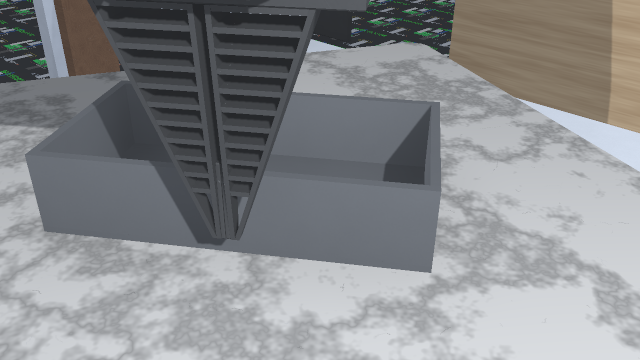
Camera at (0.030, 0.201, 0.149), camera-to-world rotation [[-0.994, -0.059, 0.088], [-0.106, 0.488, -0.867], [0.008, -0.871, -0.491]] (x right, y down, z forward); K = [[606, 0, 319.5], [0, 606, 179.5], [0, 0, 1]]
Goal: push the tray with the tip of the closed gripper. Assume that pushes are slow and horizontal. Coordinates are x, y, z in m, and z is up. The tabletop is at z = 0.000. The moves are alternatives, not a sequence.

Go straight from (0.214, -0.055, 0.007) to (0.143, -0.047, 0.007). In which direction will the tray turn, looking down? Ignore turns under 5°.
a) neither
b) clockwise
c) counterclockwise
a

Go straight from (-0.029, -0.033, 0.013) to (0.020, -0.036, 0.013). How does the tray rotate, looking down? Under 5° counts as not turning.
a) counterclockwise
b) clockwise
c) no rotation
c

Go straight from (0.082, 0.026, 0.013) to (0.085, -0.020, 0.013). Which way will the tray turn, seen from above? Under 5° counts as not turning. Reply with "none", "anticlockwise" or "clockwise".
none

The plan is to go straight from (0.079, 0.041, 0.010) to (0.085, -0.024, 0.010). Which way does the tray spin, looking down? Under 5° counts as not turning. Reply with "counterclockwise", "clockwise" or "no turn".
no turn

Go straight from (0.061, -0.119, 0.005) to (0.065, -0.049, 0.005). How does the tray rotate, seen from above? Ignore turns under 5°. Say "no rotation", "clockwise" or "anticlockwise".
clockwise

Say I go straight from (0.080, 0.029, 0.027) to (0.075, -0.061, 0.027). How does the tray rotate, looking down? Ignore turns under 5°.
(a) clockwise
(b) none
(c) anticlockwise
c

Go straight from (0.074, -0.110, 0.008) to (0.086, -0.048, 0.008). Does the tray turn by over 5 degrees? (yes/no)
no
